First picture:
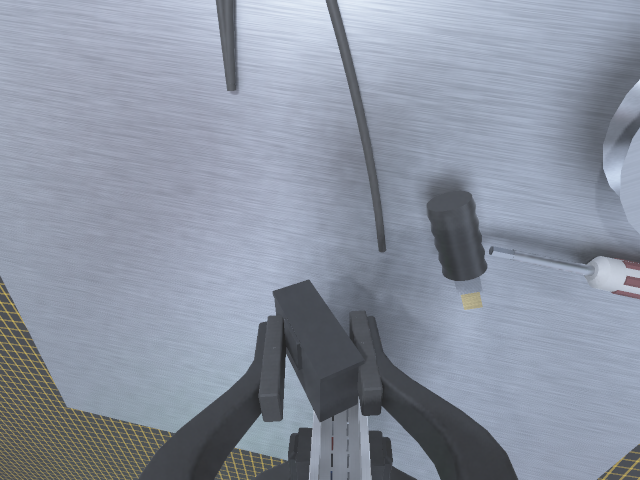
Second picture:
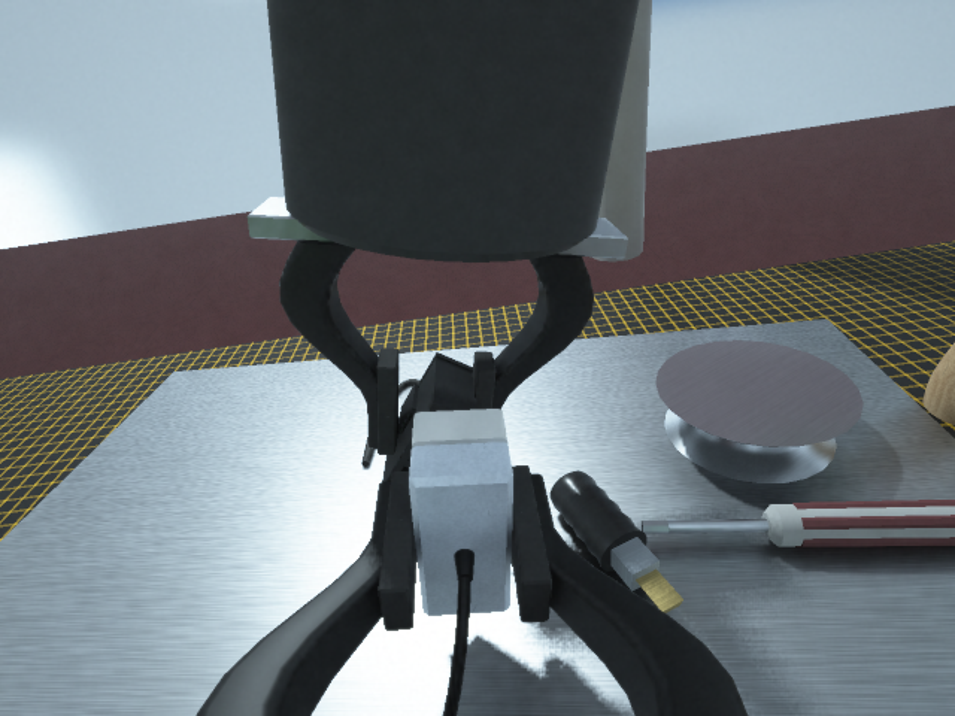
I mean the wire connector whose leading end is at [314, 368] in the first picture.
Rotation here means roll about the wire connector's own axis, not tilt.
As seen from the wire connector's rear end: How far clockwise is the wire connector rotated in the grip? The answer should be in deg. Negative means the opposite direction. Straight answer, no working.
-23
